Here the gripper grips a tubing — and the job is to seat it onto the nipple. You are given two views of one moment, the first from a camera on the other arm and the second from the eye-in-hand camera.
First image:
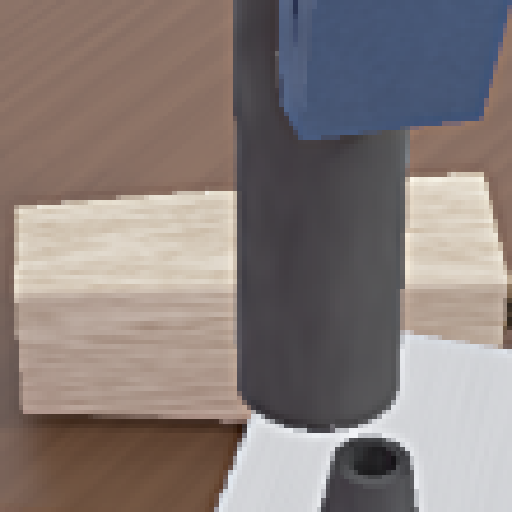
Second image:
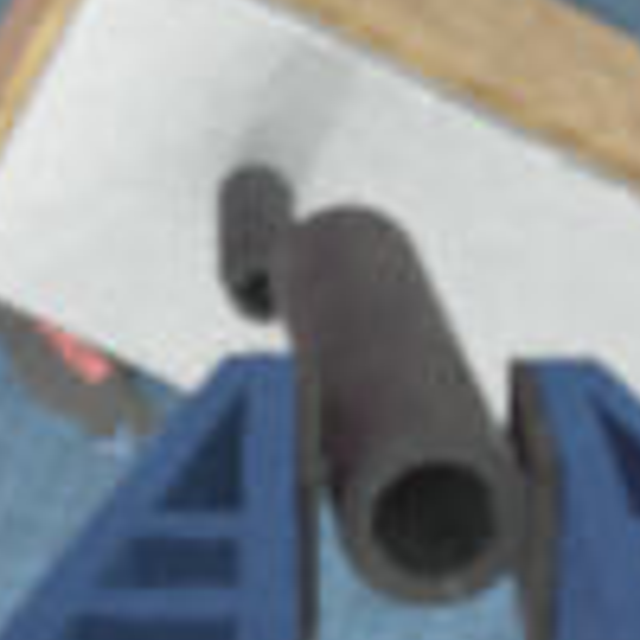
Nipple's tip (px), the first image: [372, 460]
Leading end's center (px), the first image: [317, 387]
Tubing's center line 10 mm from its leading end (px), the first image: [320, 254]
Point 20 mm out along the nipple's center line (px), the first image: [386, 194]
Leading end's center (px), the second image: [345, 273]
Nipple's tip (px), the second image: [263, 292]
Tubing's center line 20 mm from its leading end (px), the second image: [387, 387]
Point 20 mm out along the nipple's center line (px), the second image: [274, 405]
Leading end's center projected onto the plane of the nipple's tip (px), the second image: [344, 264]
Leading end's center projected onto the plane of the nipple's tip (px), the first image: [317, 411]
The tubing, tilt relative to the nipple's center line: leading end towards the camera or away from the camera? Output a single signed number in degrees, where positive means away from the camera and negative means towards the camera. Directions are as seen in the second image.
-0.7
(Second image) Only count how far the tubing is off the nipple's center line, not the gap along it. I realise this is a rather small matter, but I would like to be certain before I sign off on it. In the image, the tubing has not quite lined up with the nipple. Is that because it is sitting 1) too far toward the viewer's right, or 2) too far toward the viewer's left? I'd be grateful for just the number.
1
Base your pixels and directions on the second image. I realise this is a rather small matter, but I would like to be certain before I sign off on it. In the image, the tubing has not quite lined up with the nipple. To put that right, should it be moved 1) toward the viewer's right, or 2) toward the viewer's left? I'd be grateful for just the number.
2
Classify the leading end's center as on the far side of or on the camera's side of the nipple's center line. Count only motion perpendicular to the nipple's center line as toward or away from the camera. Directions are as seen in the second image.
Camera's side
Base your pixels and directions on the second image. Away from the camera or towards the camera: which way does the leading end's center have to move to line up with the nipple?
Away
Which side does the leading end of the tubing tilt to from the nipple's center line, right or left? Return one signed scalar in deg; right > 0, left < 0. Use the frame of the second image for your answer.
-3.1
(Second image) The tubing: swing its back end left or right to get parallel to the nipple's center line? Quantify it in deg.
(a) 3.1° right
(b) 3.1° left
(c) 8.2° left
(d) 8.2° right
b
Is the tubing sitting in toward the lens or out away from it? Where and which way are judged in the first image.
out
